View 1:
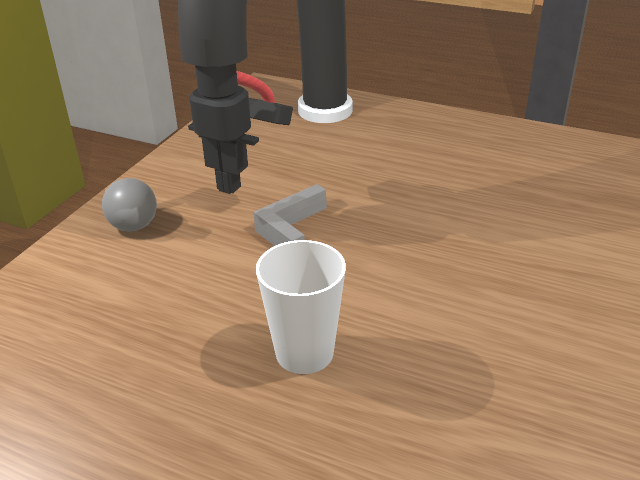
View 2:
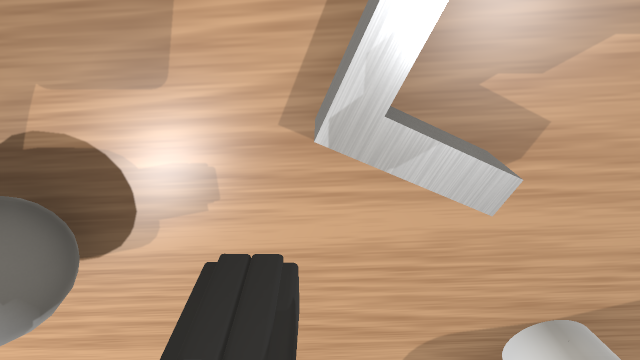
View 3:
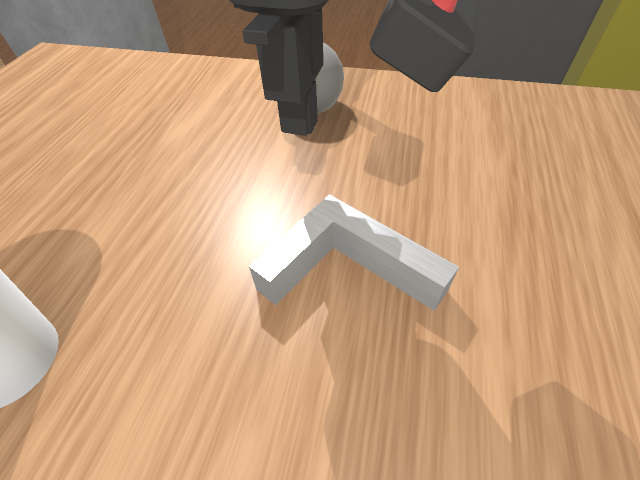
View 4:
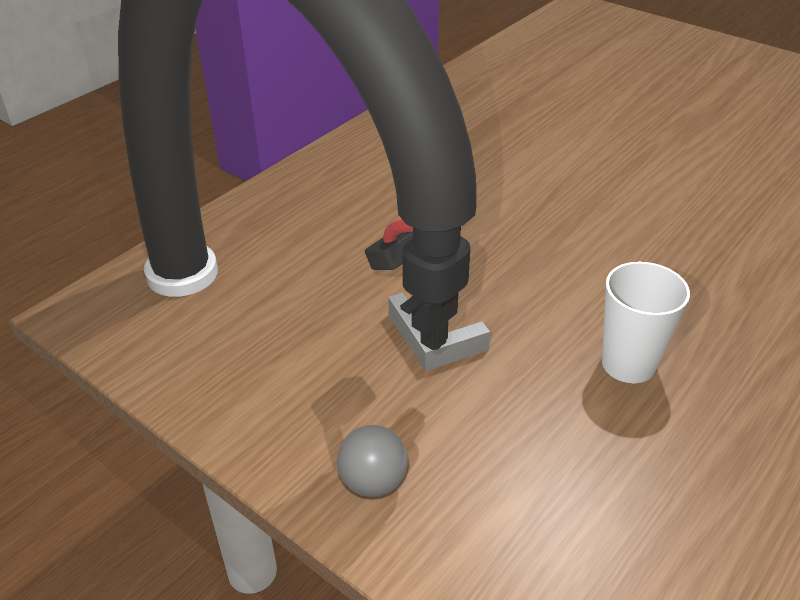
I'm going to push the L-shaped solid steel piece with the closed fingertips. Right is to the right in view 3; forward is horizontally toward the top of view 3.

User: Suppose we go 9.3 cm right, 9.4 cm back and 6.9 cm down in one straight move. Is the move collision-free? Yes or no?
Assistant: No
